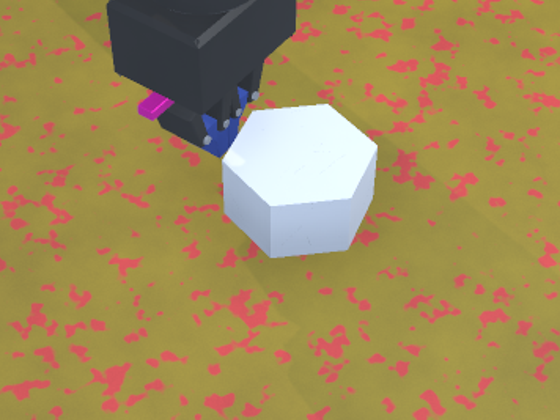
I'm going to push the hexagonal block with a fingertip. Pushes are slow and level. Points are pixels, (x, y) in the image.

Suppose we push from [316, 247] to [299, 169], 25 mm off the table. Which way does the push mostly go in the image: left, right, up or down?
up

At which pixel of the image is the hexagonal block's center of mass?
[299, 179]

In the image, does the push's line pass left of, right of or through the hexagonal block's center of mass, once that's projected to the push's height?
Through it

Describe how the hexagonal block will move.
It slides along with almost no turn.
